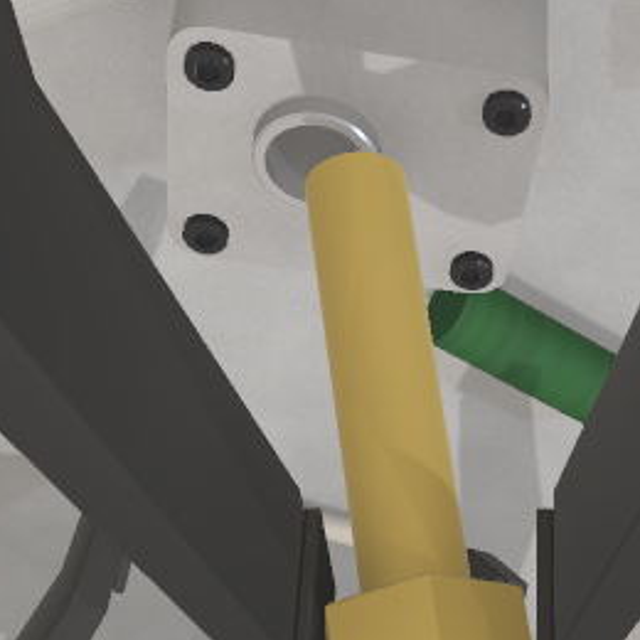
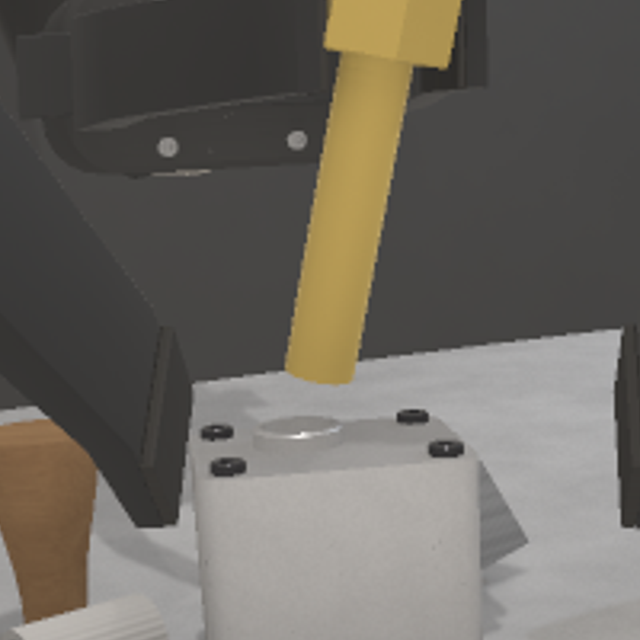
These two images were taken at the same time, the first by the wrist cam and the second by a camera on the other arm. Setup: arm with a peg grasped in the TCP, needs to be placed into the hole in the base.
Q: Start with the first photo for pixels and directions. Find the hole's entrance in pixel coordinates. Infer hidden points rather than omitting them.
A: (315, 165)
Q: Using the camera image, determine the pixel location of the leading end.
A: (355, 184)
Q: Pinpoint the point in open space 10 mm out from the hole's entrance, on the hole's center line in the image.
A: (310, 219)
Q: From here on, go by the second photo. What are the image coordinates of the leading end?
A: (319, 373)
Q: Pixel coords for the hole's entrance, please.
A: (297, 425)
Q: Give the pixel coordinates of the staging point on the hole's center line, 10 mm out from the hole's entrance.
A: (294, 372)
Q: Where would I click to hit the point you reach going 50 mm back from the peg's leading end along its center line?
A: (366, 113)
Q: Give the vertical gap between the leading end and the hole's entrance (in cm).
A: 0.86 cm
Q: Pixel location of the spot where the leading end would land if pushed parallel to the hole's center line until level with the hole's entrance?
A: (321, 417)
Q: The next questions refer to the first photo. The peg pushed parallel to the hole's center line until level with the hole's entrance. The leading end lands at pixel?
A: (359, 139)
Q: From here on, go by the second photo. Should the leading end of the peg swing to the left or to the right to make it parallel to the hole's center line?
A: right
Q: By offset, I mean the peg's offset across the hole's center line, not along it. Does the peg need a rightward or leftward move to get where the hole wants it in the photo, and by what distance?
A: Leftward, 4.6 mm
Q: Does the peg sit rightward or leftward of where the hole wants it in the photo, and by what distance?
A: Rightward, 4.6 mm
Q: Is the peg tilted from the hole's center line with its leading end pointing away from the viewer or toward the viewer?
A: away
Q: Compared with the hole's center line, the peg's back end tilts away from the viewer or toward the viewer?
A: toward
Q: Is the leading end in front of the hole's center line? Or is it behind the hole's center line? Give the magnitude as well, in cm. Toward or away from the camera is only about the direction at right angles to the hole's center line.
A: behind, 0.63 cm
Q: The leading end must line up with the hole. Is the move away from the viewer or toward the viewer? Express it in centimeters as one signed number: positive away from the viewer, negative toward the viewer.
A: -0.63
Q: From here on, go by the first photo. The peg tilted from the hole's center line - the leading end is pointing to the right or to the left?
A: left
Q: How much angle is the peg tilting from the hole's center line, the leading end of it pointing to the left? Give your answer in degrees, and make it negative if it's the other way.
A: 11
